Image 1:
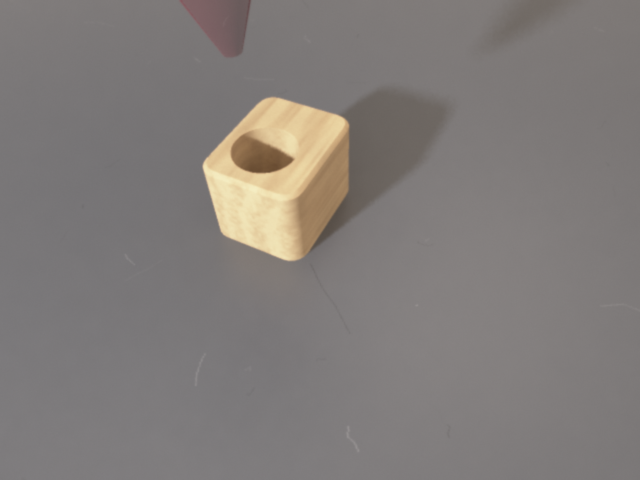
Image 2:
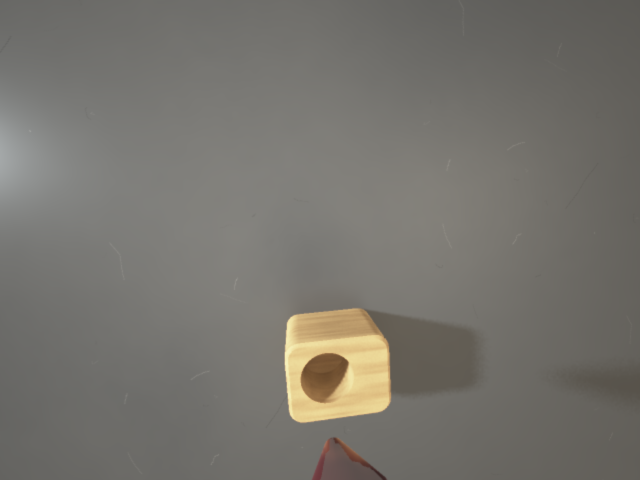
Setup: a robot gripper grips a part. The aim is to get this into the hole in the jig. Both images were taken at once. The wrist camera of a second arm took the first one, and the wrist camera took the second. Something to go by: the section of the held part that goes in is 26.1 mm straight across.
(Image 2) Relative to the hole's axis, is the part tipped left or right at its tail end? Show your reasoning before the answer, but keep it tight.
Leading end at x=333, y=446
10 mm back along its center line: x=339, y=472
If it were straight, that would be at x=338, y=476
The difference has a component of 1.8 px right
At about 3.3 px/mm, that's 1.8 / 3.3 = 0.5 mm
Its tail end leans asin(0.5 / 10) = 3° that way, so its leading end points left
Answer: Right
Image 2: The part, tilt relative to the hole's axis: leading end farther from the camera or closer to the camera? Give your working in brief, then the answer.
Leading end at x=333, y=446
10 mm back along its center line: x=339, y=472
If it were straight, that would be at x=338, y=476
The difference has a component of 3.7 px closer to the camera
At about 2.87 px/mm, that's 3.7 / 2.87 = 1.3 mm
Its tail end leans asin(1.3 / 10) = 7° that way, so its leading end points farther from the camera
Answer: Farther
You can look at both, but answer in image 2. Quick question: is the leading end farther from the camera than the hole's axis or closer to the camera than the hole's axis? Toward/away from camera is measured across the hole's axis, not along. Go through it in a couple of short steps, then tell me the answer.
Image 2: leading end at x=333, y=446, hole at x=327, y=378
Image 1: leading end at x=232, y=52, hole at x=264, y=149
Let g be the gap along the axis, d the offset away from image 2's camera, and s the offset to the right in image 2
s ≈ -2.5 mm
In image 2 it looks 20.7 mm out along the axis: 0.58 g + 0.82 d + 0.01 s = 20.7
In image 1 it looks 33.1 mm out along the axis: 0.76 g - 0.34 d + 0.56 s = 33.1
Solving: g = 43.1 mm, d = -5.2 mm
Answer: Closer
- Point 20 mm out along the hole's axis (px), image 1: x=258, y=108
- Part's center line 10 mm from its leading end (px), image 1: x=225, y=23
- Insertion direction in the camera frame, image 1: [0.04, 0.63, 0.78]
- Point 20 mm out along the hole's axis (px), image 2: x=333, y=407
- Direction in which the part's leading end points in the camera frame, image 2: [-0.13, 0.02, 0.99]
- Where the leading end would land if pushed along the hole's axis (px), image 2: x=321, y=370
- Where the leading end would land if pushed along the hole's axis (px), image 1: x=250, y=150
